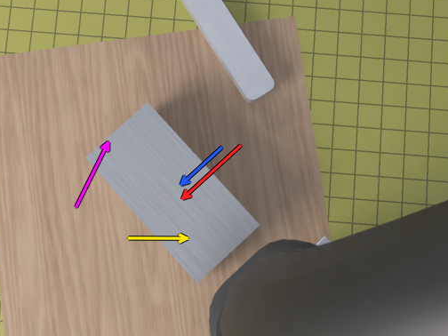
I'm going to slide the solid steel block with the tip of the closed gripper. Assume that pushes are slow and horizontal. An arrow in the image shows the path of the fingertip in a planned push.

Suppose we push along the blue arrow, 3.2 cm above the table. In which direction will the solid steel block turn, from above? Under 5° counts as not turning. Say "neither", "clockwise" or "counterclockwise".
neither
